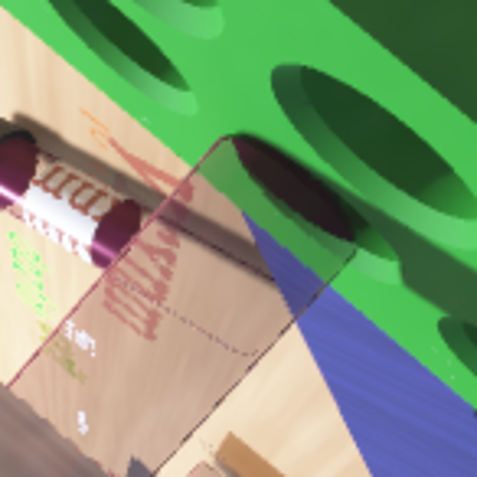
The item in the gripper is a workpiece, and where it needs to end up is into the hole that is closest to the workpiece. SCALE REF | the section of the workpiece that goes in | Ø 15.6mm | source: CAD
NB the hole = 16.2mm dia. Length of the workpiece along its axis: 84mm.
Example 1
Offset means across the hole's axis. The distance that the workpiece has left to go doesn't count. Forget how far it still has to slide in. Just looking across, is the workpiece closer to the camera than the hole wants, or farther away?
closer
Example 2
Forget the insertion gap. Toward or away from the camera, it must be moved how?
Away from the camera
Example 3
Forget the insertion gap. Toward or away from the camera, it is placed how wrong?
Too much toward the camera
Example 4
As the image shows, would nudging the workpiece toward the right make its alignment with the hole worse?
No
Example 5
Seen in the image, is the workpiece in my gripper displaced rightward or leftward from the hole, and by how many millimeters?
Leftward, 3.1 mm
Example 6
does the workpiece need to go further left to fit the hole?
no
